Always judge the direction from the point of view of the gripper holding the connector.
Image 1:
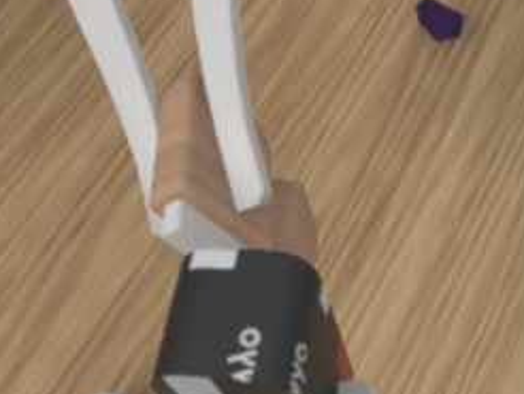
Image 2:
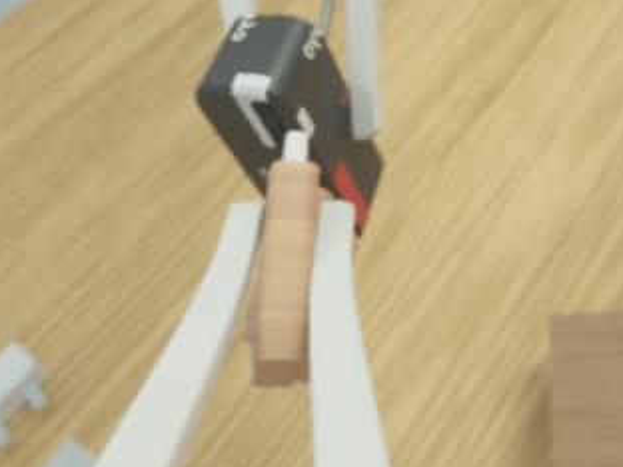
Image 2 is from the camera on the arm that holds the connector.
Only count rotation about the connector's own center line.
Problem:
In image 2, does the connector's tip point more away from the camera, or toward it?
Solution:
Away
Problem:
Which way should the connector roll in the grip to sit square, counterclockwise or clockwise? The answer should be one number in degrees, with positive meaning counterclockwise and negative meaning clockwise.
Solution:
11
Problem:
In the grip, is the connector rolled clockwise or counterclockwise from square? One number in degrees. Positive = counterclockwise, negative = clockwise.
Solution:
-11
